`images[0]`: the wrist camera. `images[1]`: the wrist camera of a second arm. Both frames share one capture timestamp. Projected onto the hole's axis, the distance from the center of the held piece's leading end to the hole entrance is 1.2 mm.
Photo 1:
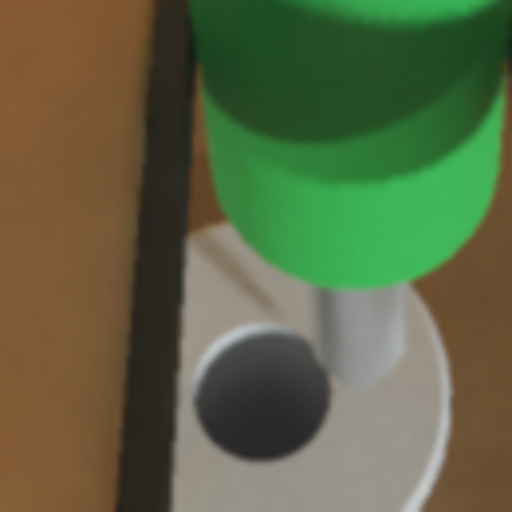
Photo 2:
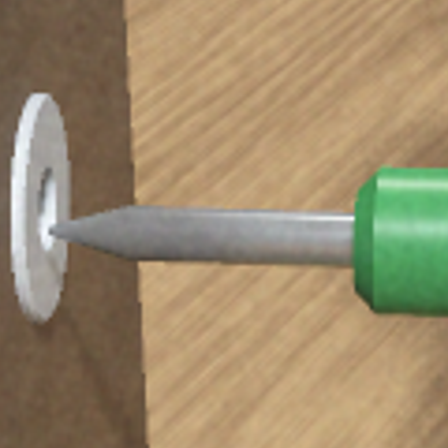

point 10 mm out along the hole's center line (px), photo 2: (151, 212)

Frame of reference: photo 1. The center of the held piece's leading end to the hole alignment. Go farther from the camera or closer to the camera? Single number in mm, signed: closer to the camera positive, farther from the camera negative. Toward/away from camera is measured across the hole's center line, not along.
-0.6
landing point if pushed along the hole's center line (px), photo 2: (35, 230)
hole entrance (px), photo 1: (262, 392)
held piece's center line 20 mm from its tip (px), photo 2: (260, 237)
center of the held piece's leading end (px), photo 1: (359, 387)
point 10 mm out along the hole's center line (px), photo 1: (255, 326)
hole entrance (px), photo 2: (47, 208)
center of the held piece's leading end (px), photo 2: (48, 230)
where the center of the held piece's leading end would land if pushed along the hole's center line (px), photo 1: (359, 394)
